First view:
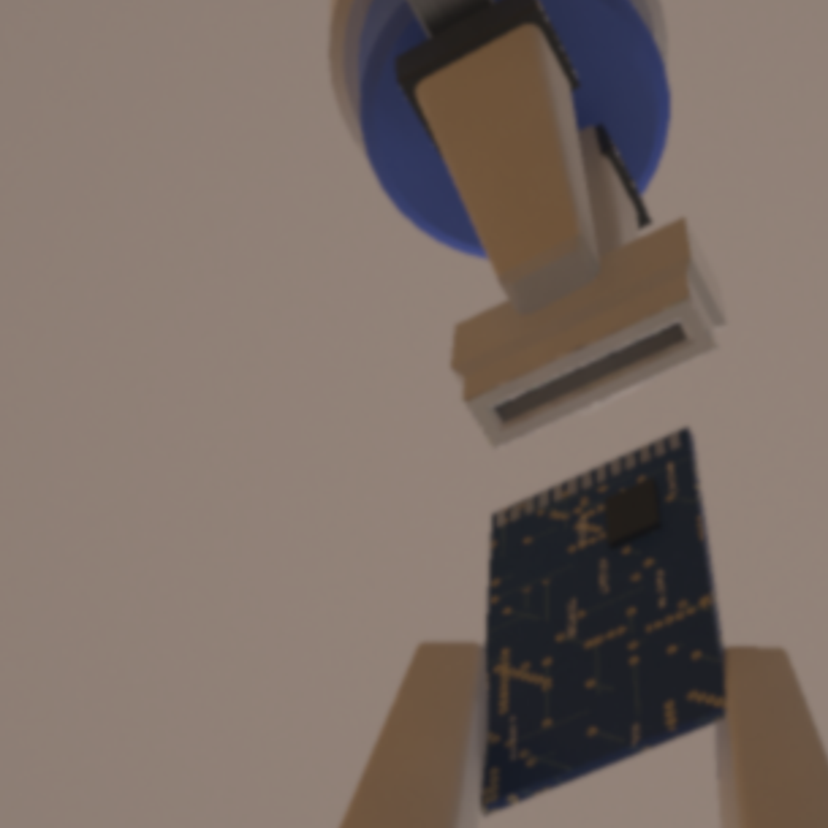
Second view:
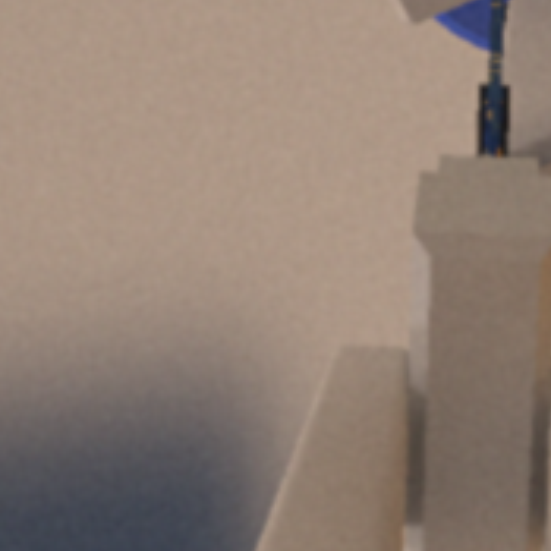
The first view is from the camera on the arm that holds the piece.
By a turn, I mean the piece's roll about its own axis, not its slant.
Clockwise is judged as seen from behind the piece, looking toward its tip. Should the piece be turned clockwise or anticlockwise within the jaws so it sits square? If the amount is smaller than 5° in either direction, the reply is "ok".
Clockwise
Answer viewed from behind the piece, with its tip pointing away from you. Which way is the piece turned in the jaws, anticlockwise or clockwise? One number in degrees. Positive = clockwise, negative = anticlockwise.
-28
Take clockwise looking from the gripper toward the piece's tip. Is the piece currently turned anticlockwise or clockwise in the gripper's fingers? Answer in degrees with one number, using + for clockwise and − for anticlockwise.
-28
